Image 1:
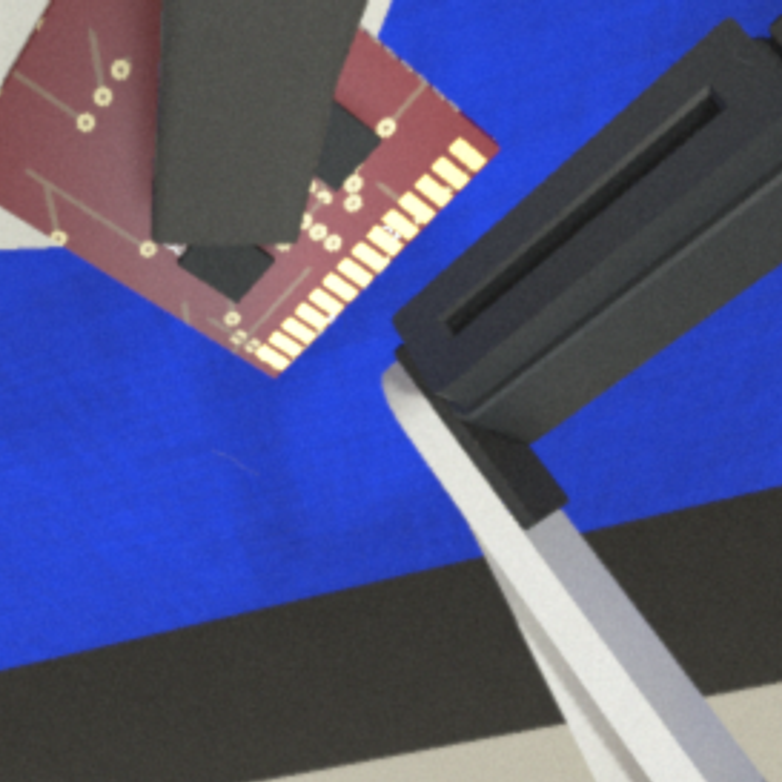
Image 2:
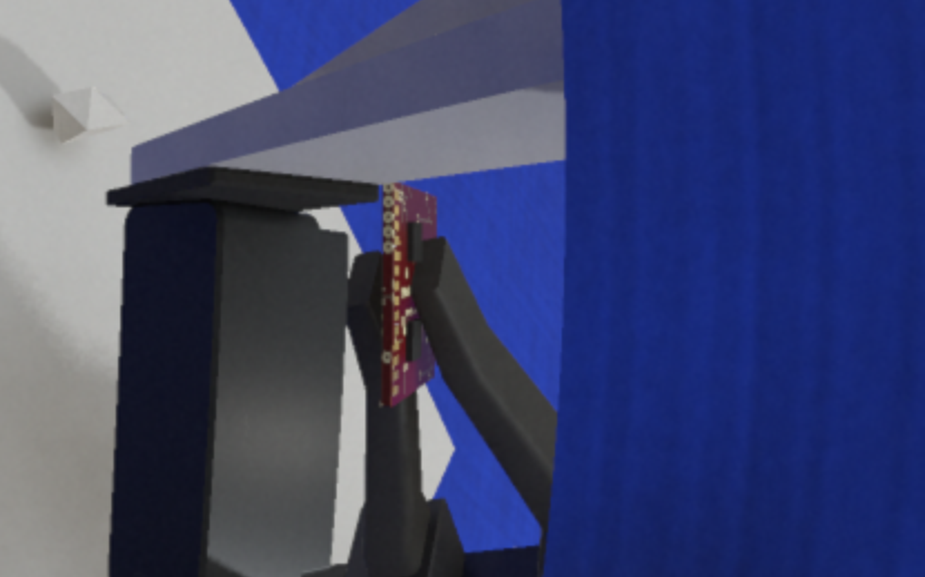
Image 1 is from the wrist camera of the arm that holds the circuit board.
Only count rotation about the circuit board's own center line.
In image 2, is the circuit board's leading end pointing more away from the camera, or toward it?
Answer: Toward
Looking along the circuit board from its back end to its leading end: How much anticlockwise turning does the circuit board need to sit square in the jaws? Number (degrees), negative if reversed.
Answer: -11
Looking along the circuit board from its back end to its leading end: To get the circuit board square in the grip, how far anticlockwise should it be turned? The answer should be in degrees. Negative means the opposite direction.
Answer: -11
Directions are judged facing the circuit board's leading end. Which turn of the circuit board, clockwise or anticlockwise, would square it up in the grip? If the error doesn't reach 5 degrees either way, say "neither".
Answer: Anticlockwise
